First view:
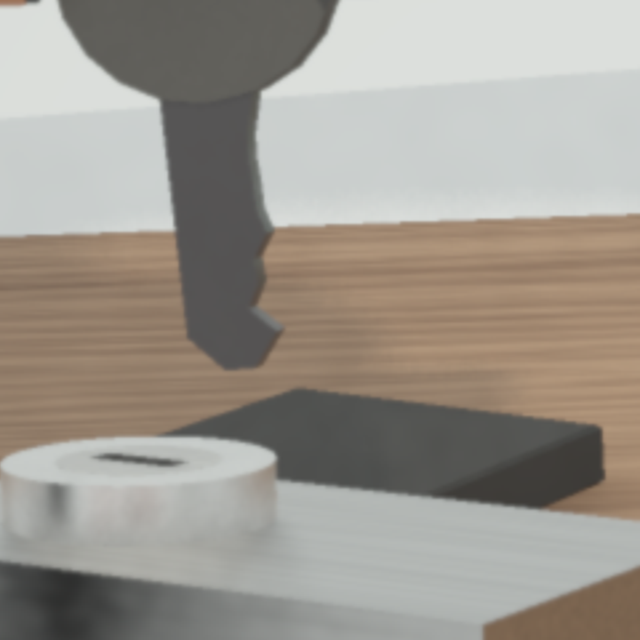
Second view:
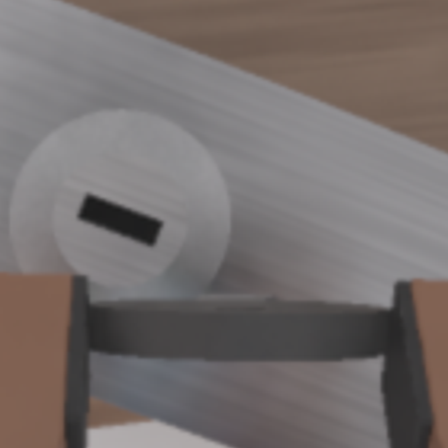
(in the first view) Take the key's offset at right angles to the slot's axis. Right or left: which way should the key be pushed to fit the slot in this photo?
It should be pushed to the left.
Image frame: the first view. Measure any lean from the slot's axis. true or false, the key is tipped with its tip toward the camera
true
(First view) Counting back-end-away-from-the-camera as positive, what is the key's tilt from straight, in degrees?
4 degrees
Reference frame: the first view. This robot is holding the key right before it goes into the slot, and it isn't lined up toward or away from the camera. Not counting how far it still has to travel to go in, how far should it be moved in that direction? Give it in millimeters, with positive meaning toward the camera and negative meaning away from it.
-12 mm
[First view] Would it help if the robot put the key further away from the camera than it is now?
Yes
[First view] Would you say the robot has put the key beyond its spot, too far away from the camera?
No
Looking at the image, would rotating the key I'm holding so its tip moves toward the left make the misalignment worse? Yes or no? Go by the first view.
No
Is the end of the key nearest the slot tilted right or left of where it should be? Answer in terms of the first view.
right
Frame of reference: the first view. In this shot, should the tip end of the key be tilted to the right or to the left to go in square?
It should be tilted to the left.
